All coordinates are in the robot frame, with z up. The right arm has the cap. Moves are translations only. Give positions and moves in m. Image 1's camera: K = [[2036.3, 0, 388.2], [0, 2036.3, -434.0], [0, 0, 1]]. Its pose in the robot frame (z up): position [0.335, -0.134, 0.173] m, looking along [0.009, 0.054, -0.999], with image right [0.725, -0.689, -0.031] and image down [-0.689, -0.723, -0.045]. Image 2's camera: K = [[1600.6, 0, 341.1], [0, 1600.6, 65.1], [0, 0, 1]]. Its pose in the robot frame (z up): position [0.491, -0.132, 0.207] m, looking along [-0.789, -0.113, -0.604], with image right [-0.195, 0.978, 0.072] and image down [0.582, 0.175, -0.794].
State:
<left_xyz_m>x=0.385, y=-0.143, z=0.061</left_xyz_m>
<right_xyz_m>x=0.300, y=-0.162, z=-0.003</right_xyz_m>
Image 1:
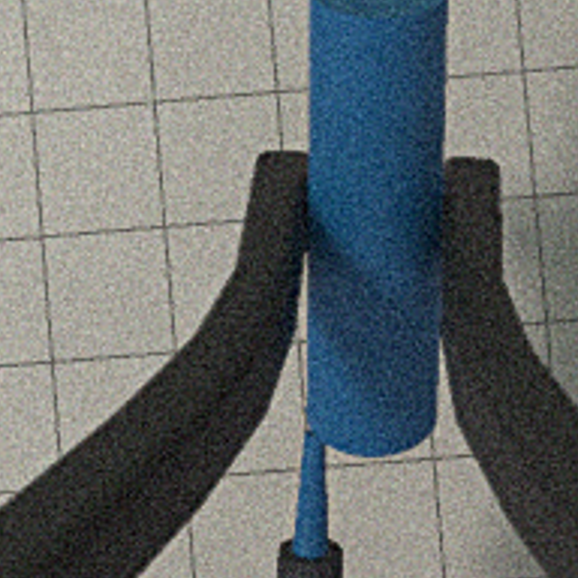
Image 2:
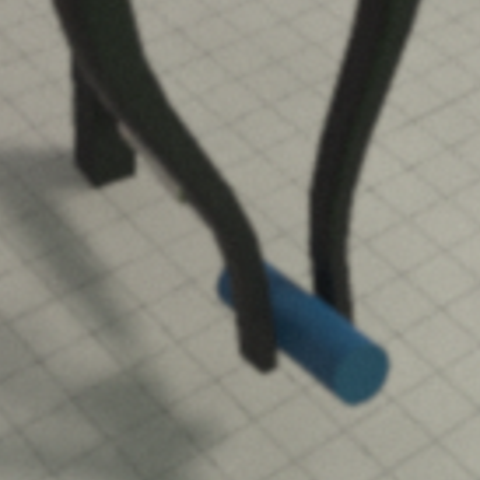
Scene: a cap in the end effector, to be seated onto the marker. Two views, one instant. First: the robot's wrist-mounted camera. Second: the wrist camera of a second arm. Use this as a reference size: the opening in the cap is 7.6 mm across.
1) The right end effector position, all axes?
x=0.300, y=-0.162, z=-0.003

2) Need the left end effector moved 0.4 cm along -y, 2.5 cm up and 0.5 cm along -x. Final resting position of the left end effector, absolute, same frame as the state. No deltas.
x=0.380, y=-0.147, z=0.086

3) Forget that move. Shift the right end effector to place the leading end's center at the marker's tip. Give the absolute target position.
x=0.296, y=-0.160, z=-0.003
